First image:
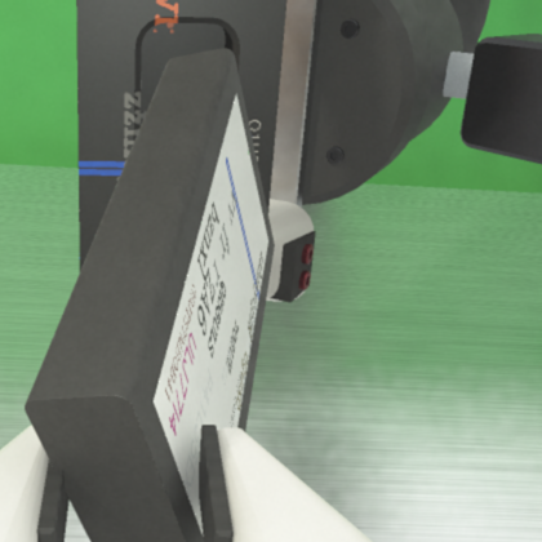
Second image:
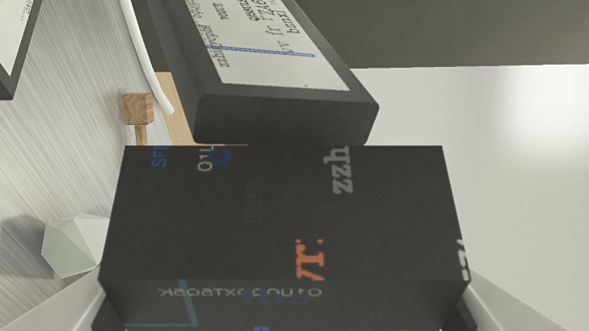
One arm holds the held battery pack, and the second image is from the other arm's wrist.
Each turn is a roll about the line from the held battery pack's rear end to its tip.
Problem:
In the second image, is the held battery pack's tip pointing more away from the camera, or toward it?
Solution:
Toward

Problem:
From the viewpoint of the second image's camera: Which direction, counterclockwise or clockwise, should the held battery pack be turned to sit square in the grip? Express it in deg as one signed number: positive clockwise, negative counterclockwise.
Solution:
-17
